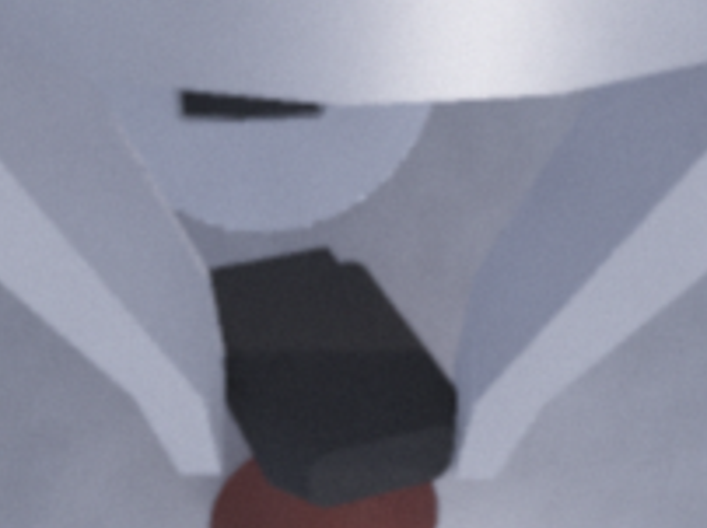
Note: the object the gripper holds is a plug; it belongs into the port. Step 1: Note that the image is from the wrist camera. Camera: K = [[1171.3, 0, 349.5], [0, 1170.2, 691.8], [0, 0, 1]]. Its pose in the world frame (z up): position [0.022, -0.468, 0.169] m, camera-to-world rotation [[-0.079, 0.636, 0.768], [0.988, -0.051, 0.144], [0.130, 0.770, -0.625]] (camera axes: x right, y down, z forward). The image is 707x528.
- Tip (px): (263, 281)
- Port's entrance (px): (250, 85)
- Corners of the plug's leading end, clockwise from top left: (194, 269), (328, 244), (328, 293), (199, 319)
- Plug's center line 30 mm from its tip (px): (350, 416)
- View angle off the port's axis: 24°
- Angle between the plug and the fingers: 63°
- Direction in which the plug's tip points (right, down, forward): [-0.37, -0.72, 0.59]
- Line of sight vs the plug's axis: 35°
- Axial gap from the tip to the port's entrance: 20.6 mm
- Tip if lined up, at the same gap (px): (263, 163)
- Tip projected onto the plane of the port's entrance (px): (251, 200)
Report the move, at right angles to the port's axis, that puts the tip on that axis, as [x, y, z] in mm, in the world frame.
[-15.5, -0.3, 0.0]
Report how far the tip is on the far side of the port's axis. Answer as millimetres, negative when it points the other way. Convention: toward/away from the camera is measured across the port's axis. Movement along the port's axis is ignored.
15.3
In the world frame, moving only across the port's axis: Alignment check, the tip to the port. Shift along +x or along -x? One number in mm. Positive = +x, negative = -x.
-15.5
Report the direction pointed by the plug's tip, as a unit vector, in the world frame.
[0.03, -0.25, -0.97]
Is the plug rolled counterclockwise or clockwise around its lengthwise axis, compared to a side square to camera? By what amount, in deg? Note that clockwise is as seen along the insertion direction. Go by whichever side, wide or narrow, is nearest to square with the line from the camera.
Clockwise, 27°
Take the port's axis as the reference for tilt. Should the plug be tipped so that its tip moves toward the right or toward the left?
Its tip should move toward the right.
